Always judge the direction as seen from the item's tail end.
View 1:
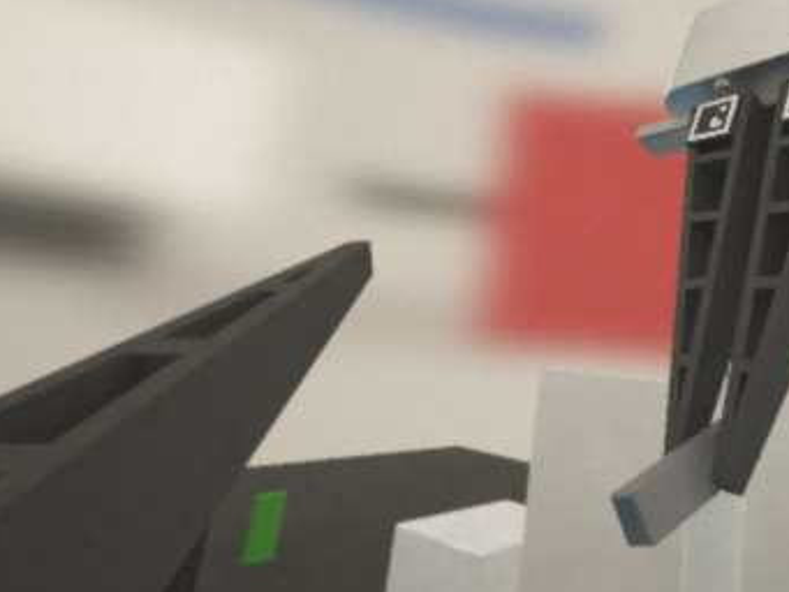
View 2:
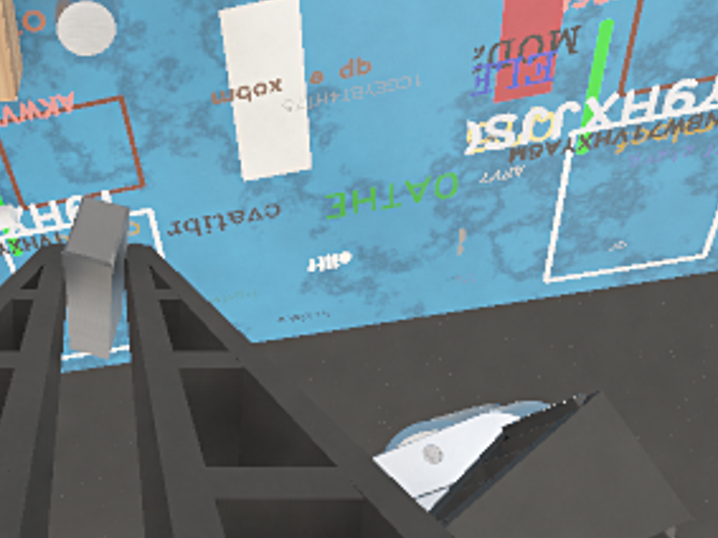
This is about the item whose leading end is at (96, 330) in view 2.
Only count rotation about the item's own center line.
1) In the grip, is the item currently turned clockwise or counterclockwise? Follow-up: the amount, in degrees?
16° clockwise

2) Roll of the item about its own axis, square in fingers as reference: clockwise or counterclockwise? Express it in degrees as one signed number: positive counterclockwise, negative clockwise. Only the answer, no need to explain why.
-16

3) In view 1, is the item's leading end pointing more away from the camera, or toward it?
toward
